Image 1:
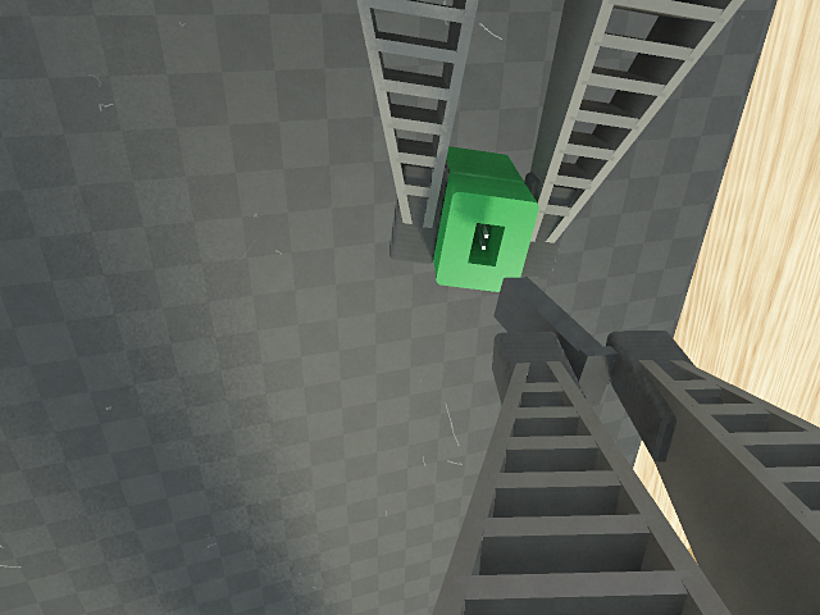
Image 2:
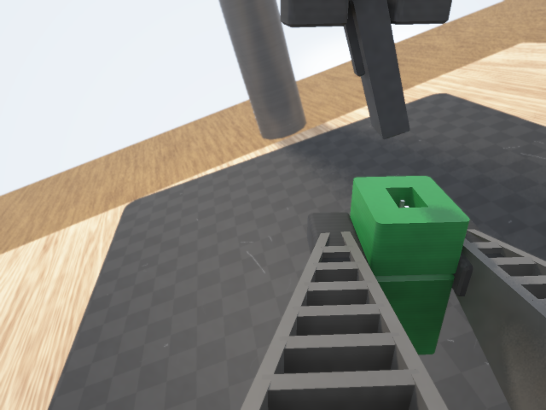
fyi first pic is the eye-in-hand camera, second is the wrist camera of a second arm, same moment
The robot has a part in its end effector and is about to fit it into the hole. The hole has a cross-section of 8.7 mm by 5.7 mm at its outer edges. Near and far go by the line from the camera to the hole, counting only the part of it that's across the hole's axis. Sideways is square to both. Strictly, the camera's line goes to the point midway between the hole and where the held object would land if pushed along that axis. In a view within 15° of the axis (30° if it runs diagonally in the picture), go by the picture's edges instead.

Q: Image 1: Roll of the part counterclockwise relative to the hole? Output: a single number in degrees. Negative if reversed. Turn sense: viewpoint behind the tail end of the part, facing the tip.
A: 0
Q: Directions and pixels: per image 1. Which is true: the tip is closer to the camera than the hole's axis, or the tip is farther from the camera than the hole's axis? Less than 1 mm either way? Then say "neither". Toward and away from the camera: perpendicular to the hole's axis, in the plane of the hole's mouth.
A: farther
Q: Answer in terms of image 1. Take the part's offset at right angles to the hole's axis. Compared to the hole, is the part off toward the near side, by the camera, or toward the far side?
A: Toward the far side, 5 mm.
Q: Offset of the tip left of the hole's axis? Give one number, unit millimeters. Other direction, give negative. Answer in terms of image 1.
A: -1
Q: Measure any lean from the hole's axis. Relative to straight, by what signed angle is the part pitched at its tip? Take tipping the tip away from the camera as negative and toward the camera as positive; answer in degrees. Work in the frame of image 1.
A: +9°
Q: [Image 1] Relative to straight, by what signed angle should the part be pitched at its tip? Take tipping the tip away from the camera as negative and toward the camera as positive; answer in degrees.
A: -9°
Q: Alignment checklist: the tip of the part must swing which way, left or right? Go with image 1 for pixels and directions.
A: right
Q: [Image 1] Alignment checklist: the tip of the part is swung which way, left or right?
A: left
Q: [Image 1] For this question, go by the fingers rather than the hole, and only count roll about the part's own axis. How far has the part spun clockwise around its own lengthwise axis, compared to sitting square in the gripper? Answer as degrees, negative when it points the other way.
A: 9
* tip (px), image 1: (509,296)
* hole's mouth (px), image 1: (486,245)
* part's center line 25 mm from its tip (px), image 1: (589,377)
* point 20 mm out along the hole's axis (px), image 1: (502,293)
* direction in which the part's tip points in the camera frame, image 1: [-0.34, -0.50, 0.80]
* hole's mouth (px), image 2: (405,197)
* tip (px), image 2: (390,129)
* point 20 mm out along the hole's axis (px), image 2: (423,93)
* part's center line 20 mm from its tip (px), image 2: (367,20)
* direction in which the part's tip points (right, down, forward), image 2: [0.33, 0.82, 0.47]
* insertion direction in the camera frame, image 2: [0.01, 0.88, 0.47]
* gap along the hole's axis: 13 mm
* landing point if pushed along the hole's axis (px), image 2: (382,188)
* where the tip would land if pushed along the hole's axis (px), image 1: (499,266)
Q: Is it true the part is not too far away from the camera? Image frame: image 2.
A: No
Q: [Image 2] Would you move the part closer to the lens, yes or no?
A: Yes
